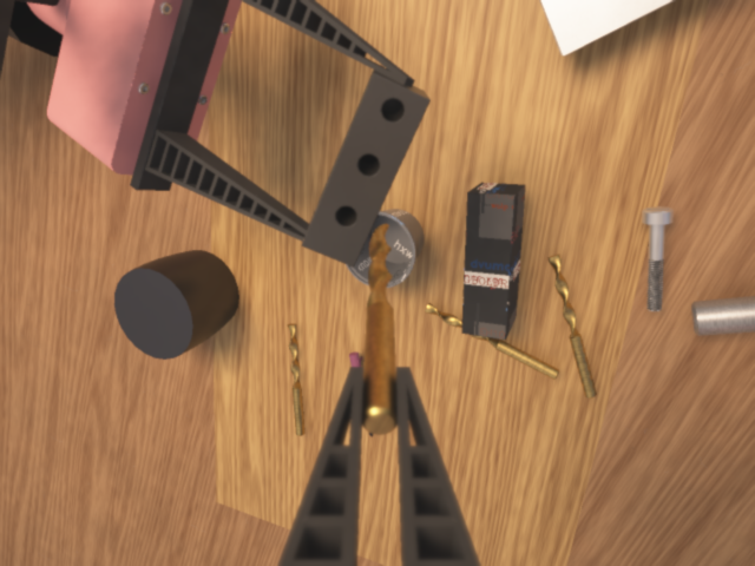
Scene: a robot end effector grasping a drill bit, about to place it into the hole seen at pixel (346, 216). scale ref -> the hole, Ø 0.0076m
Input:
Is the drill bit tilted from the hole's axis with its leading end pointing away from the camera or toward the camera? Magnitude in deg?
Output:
toward, 6°
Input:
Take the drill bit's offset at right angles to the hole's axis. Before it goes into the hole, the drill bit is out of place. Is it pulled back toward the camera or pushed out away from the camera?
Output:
Pulled back
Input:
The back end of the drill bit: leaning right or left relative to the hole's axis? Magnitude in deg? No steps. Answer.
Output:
0°
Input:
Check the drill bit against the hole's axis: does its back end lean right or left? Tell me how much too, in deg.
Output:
0°
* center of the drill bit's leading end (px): x=380, y=231
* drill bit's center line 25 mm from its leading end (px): x=380, y=266
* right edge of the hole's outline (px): x=356, y=217
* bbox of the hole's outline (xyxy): [335, 206, 357, 226]
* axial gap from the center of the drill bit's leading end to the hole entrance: 16.7 mm
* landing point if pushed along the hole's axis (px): x=380, y=216
